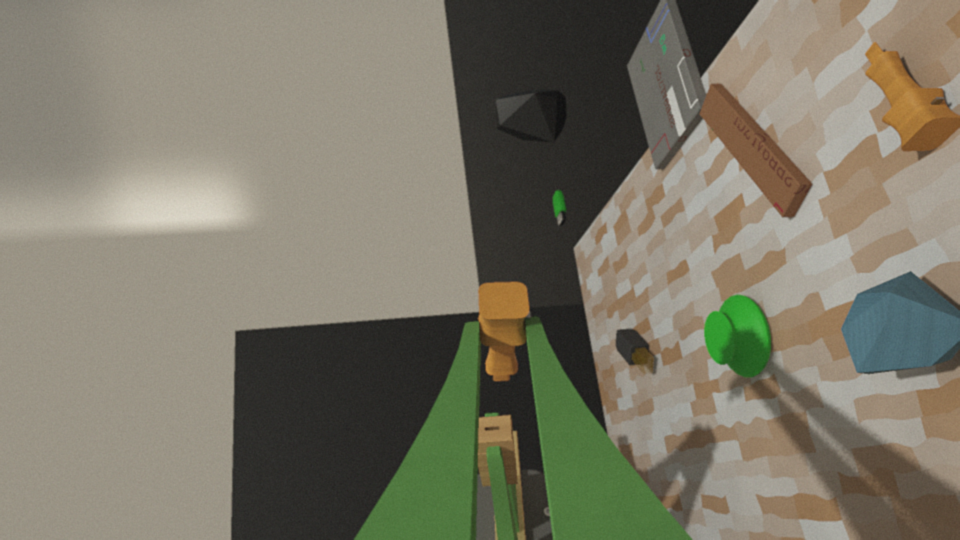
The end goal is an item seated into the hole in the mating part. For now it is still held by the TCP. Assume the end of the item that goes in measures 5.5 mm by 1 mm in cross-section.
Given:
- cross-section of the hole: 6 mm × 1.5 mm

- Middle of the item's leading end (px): x=501, y=379
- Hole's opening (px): x=492, y=428
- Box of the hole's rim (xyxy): [484, 426, 500, 430]
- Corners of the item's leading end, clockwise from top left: x=493, y=378, x=509, y=378, x=509, y=380, x=493, y=381
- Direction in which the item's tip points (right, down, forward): [0.01, 0.71, 0.70]
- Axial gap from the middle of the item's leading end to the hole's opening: 29.9 mm
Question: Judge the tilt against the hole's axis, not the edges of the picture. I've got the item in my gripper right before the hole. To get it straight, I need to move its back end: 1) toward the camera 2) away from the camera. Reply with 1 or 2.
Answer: 1
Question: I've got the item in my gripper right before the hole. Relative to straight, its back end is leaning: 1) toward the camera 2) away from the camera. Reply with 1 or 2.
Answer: 2
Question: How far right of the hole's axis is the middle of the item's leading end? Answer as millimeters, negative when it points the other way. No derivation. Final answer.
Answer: +5.8
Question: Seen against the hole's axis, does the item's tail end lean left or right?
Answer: Right
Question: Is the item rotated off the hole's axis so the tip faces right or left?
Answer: Left
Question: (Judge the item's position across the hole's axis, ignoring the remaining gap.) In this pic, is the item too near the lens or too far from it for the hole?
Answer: Too far
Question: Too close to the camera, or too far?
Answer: Too far.
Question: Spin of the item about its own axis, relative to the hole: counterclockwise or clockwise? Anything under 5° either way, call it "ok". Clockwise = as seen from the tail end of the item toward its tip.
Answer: ok
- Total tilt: 5°
